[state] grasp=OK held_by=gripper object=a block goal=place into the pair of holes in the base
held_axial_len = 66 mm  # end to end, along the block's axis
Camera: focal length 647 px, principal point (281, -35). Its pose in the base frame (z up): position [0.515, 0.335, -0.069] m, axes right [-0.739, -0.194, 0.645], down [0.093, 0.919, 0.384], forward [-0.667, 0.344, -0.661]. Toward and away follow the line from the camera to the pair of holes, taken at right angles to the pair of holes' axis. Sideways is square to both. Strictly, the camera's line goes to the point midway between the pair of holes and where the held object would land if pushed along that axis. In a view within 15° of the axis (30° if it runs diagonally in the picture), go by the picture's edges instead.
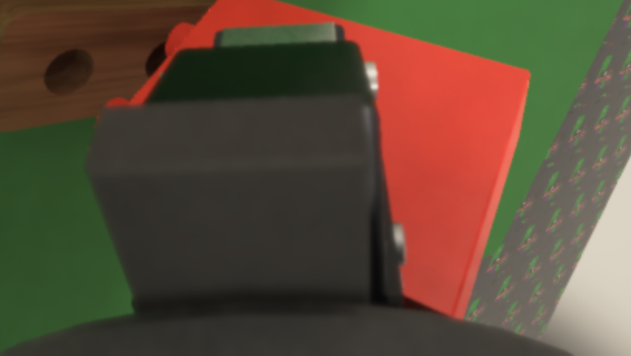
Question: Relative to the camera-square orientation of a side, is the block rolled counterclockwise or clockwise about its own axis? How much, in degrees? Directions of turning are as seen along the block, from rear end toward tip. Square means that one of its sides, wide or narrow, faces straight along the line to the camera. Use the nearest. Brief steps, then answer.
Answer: Across its tip, its midline runs from (94, 135) to (187, 28)
Square to the camera, that would run from (114, 152) to (173, 8)
So it's rolled about 32° clockwise
Answer: 32 degrees clockwise

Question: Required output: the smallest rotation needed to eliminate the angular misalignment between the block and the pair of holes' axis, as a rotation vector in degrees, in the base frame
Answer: [-7, 20, 0]

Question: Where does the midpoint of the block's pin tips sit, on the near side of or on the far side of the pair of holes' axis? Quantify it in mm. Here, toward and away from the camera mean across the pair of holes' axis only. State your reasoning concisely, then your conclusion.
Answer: Tip at (144, 78), pair of holes at (120, 66)
Gap along the axis ≈ 5.5 mm
Pushed straight in, it lands at (130, 64)
Its miss has a component of 6.1 px to the far side
Scale that way ≈ 3.7 px/mm
Offset = 6.1 / 3.7 = 1.6 mm
Answer: 1.6 mm to the far side

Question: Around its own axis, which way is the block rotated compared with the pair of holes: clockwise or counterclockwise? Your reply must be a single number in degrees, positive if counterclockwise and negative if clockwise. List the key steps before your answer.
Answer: Across its tip, its midline runs from (94, 135) to (187, 28)
Matched to the pair of holes, that would run from (90, 99) to (189, 61)
So it's rolled about 31° counterclockwise
Answer: 31

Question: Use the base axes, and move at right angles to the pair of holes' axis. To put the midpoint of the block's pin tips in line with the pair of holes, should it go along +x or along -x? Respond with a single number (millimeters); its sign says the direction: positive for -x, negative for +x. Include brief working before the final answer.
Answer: Move toward the bottom of the picture ≈ 1.6 mm, along [0.75, 0.67, 0.00]
Move to the far side ≈ -1.6 mm, along [-0.67, 0.75, 0.00]
x: 1.6 × 0.75 + -1.6 × -0.67 = 2.3 mm
Answer: -2.3

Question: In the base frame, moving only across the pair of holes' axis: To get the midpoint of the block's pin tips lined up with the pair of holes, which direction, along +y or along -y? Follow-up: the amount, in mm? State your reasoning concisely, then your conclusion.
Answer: Move toward the bottom of the picture ≈ 1.6 mm, along [0.75, 0.67, 0.00]
Move to the far side ≈ -1.6 mm, along [-0.67, 0.75, 0.00]
y: 1.6 × 0.67 + -1.6 × 0.75 = -0.1 mm
Answer: 0.1 mm -y

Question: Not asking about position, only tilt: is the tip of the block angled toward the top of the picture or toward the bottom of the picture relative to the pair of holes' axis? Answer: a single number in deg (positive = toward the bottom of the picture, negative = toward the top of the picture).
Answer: 19

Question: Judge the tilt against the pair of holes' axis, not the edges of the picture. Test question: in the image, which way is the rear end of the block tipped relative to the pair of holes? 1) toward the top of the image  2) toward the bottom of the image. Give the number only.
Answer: 1

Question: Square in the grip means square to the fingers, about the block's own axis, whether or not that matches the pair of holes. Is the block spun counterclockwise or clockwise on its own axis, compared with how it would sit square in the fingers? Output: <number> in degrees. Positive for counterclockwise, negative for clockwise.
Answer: 5

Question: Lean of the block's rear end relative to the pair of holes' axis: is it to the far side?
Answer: Yes

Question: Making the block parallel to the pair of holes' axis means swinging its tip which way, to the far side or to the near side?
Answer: Far side

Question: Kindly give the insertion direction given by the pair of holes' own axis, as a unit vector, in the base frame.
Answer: [0.00, 0.00, -1.00]

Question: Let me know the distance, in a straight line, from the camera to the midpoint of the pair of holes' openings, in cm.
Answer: 13.2 cm

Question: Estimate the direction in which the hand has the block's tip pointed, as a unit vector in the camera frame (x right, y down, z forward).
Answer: [-0.87, -0.22, 0.43]

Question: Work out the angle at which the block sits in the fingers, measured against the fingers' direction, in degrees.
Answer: 62

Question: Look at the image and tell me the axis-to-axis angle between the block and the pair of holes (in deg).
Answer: 21
